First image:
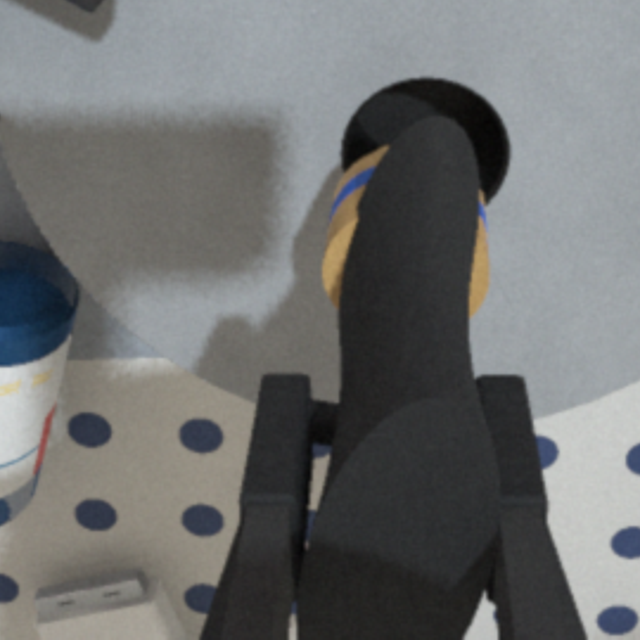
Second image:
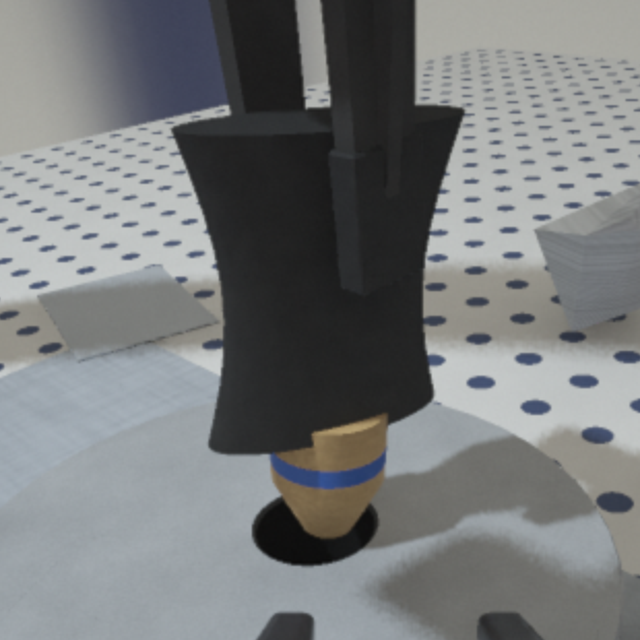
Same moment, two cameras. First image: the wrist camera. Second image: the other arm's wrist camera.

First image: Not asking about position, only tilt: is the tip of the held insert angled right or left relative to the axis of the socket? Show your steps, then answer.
Tip at [410, 166]
50 mm back along its center line: [402, 358]
If it were straight, that would be at [416, 333]
The difference has a component of 15.8 px left
At about 7.08 px/mm, that's 15.8 / 7.08 = 2.2 mm
Its rear end leans asin(2.2 / 50) = 3° that way, so its tip points right
Final answer: Right
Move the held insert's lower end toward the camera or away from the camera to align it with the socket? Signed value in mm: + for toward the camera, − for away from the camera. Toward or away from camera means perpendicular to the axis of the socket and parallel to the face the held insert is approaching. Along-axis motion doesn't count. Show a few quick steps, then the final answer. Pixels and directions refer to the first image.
The first image: tip at [410, 166], socket at [425, 155]
The second image: tip at [327, 523], socket at [314, 524]
Let g be the gap along the axis, d the offset away from the first image's camera, and s the offset to the right in the first image
s ≈ -2.9 mm
In the first image it looks 1.9 mm out along the axis: 0.46 g + 0.89 d + 0.02 s = 1.9
In the second image it looks -0.1 mm out along the axis: 0.79 g + 0.38 d + 0.47 s = -0.1
Solving: g = 0.7 mm, d = 1.8 mm
Final answer: +1.8
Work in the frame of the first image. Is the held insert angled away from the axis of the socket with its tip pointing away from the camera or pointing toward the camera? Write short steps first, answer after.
If it were straight, the held insert would be seen about 28° from end-on
It's seen about 33° from end-on
Its rear end leans 33 - 28 = 5° away from the camera, so its tip points toward the camera
Final answer: Toward
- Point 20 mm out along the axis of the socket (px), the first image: [429, 210]
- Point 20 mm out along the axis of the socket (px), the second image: [305, 455]
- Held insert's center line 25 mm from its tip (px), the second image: [328, 432]
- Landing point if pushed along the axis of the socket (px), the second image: [328, 525]
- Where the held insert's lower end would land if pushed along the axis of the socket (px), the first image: [410, 164]
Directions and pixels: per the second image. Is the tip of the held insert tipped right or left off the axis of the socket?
Left
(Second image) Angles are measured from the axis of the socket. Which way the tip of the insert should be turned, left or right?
It should be turned to the right.
